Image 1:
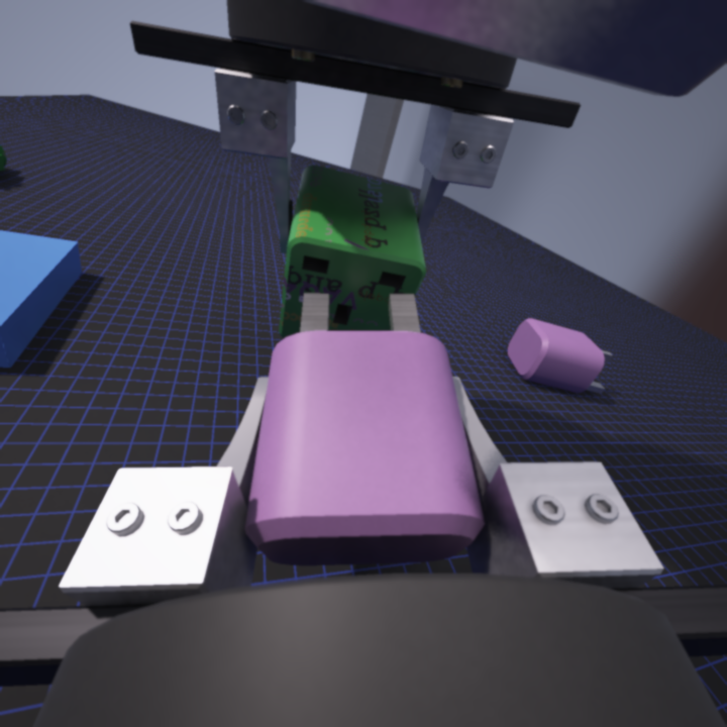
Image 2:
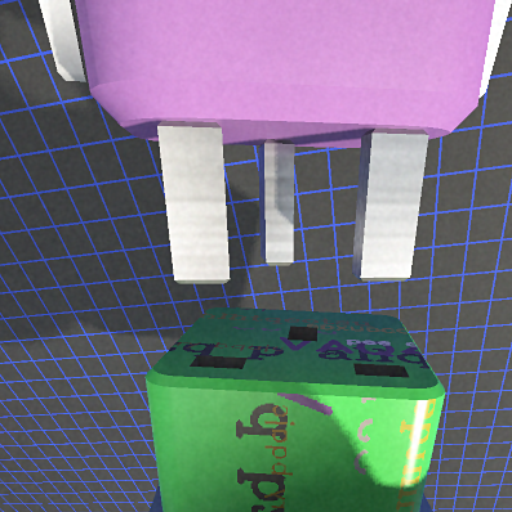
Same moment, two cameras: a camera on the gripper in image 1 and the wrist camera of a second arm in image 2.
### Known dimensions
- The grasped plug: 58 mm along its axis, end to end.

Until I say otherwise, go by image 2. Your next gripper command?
Twist the grasped plug 12 deg clockwise, as seen from its tail end. Shift the grasped plug 3 mm to the right and 1 mm further from the camera. Then guide it straight in.
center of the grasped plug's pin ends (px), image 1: (358, 323)
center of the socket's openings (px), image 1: (347, 297)
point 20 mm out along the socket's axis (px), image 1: (345, 348)
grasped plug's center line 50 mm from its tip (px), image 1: (363, 506)
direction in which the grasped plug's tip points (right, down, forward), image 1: [-0.03, -0.80, 0.60]
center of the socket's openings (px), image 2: (301, 346)
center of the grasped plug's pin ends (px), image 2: (283, 269)
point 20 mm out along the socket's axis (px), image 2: (308, 196)
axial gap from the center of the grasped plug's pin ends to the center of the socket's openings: 11 mm
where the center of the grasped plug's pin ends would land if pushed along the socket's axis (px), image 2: (281, 346)
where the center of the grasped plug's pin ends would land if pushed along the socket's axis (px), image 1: (358, 297)
